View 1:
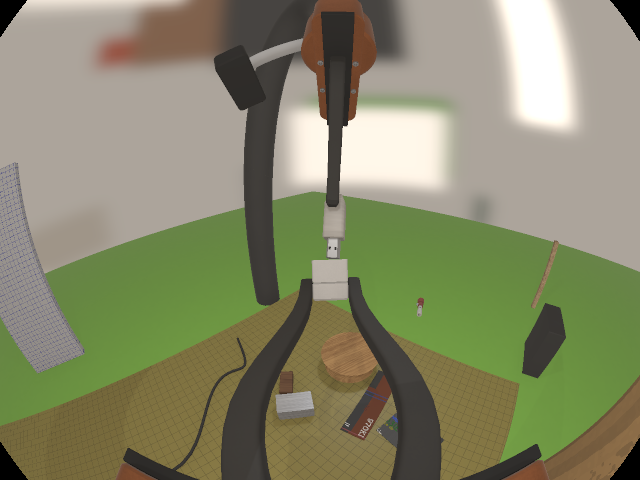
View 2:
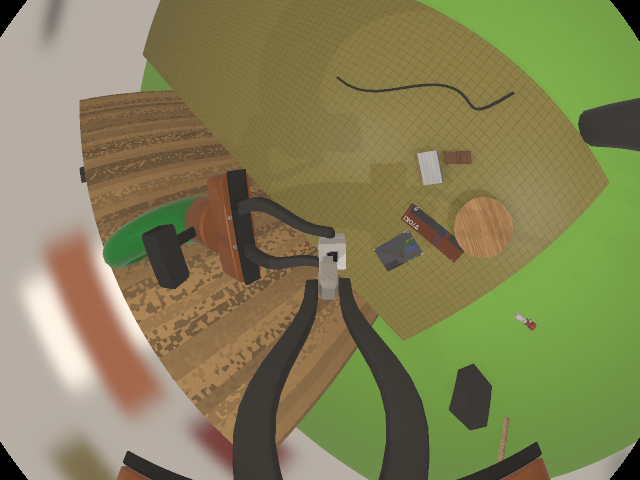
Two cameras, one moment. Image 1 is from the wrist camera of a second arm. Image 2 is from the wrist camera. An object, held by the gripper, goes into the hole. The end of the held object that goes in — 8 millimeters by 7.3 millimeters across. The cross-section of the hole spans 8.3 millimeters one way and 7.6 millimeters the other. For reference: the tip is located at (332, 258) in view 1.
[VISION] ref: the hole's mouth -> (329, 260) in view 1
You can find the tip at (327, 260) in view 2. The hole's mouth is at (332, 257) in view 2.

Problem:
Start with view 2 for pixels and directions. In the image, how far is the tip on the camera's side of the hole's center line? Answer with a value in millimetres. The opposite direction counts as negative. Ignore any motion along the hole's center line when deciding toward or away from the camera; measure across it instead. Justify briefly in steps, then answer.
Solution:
View 2: tip at (327, 260), hole at (332, 257)
View 1: tip at (332, 258), hole at (329, 260)
Let g be the gap along the axis, d the offset away from view 2's camera, and s the offset to the right in view 2
s ≈ -3.6 mm
In view 2 it looks 2.4 mm out along the axis: 0.41 g + 0.91 d + 0.02 s = 2.4
In view 1 it looks 1.3 mm out along the axis: 1.0 g - 0.05 s = 1.3
Solving: g = 1.1 mm, d = 2.2 mm
=> -2.2

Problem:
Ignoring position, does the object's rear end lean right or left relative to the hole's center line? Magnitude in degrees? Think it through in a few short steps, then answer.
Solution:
Tip at (327, 260)
30 mm back along its center line: (328, 284)
If it were straight, that would be at (325, 280)
The difference has a component of 2.2 px right
At about 1.58 px/mm, that's 2.2 / 1.58 = 1.4 mm
Its rear end leans asin(1.4 / 30) = 3° that way, so its tip points left
=> Right, 3°

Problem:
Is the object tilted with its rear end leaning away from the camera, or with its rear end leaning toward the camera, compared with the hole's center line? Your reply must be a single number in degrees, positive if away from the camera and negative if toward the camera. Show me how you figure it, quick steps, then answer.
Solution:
If it were straight, the object would be seen about 25° from end-on
It's seen about 30° from end-on
Its rear end leans 30 - 25 = 5° away from the camera, so its tip points toward the camera
=> 5

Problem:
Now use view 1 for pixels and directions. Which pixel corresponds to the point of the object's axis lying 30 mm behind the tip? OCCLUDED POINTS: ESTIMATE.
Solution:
(335, 211)

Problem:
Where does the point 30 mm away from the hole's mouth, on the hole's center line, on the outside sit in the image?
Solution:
(327, 214)

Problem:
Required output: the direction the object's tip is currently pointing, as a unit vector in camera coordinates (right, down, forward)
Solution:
[-0.07, 0.98, -0.18]

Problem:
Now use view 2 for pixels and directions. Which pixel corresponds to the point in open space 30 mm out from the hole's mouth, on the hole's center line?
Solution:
(331, 276)

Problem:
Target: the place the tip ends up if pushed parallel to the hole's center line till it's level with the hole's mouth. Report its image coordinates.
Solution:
(327, 259)

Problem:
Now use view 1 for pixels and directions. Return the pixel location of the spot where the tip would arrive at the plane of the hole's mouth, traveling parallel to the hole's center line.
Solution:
(332, 260)

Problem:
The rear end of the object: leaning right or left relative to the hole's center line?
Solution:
Right

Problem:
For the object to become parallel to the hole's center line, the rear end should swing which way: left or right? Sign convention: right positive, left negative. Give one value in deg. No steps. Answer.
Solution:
-5
